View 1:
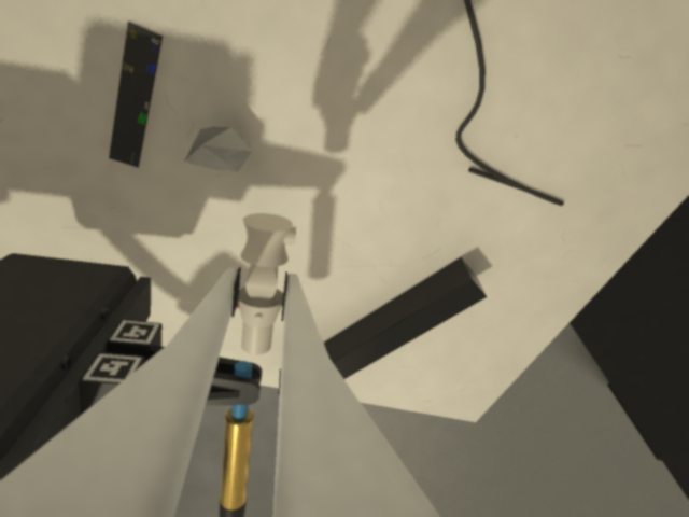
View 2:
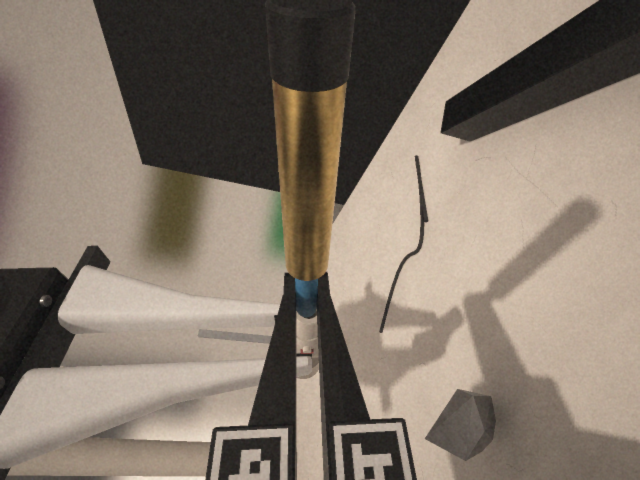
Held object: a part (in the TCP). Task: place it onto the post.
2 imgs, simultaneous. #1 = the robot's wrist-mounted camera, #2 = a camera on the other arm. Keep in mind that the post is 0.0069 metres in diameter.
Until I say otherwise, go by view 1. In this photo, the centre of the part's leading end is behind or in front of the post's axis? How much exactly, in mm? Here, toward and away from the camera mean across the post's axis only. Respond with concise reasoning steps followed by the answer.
View 1: leading end at (256, 346), post at (243, 363)
View 2: leading end at (308, 309), post at (306, 309)
Let g be the gap along the axis, d the offset away from view 1's camera, and s the offset to the right in view 1
s ≈ 4.4 mm
In view 1 it looks 7.1 mm out along the axis: 0.81 g + 0.59 d - 0.01 s = 7.1
In view 2 it looks 0.9 mm across the axis (right is positive): 1.0 d + 0.01 s = 0.9
Solving: g = 8.2 mm, d = 0.9 mm
Answer: 0.9 mm behind
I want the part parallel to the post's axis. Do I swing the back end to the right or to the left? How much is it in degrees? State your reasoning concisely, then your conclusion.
Leading end at (256, 346)
50 mm back along its center line: (267, 232)
If it were straight, that would be at (266, 230)
The difference has a component of 0.6 px to the right
At about 2.79 px/mm, that's 0.6 / 2.79 = 0.2 mm
Its back end leans asin(0.2 / 50) = 0° that way
Answer: 0°
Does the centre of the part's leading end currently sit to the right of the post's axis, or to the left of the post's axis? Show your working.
Leading end at (256, 346), post at (243, 363)
Gap along the axis ≈ 8.2 mm
Pushed straight on, it lands at (254, 362)
Its miss has a component of 11.0 px to the right
Scale that way ≈ 2.47 px/mm
Offset = 11.0 / 2.47 = 4.5 mm
Answer: right
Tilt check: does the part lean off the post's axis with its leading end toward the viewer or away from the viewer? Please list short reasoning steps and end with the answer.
Leading end at (256, 346)
50 mm back along its center line: (267, 232)
If it were straight, that would be at (266, 230)
The difference has a component of 1.7 px toward the viewer
At about 0.94 px/mm, that's 1.7 / 0.94 = 1.8 mm
Its back end leans asin(1.8 / 50) = 2° that way, so its leading end points away from the viewer
Answer: away
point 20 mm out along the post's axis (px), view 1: (246, 321)
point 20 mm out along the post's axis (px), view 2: (305, 334)
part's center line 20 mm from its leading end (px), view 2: (306, 332)
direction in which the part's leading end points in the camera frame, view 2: [0.08, -0.65, -0.76]
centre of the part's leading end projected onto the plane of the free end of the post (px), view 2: (309, 298)
